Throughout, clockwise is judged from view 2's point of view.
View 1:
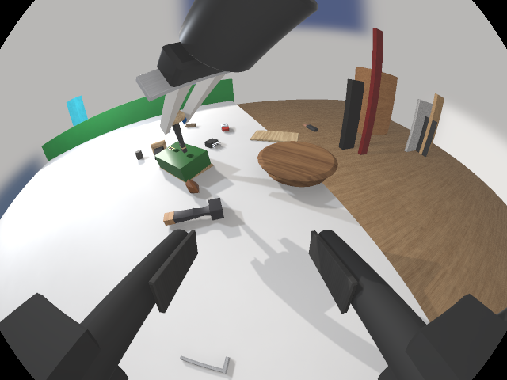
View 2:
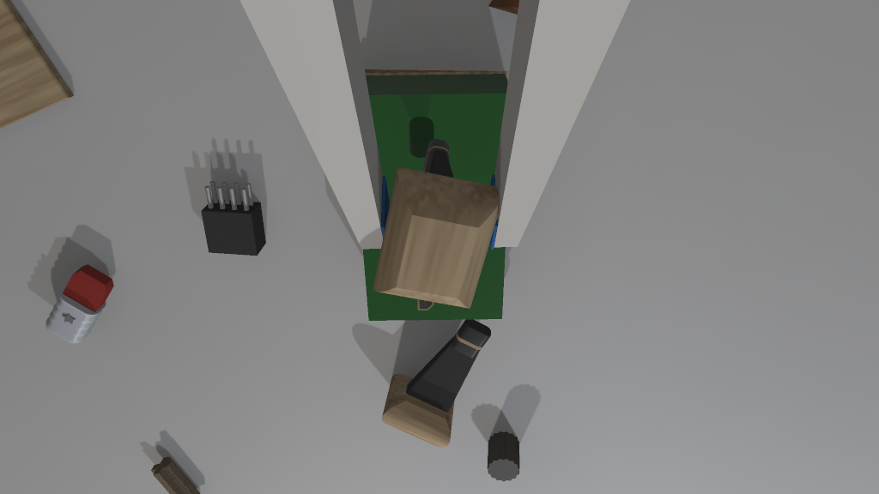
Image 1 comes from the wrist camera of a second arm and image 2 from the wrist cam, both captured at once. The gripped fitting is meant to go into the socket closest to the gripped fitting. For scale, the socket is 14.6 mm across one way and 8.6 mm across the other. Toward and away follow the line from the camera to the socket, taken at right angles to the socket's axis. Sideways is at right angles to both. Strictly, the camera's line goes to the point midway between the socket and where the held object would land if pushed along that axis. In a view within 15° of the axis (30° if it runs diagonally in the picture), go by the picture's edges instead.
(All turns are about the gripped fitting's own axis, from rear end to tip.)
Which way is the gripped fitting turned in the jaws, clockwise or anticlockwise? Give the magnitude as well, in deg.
Clockwise, 13 degrees
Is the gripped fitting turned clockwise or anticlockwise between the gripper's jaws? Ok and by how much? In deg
Clockwise, 13 degrees
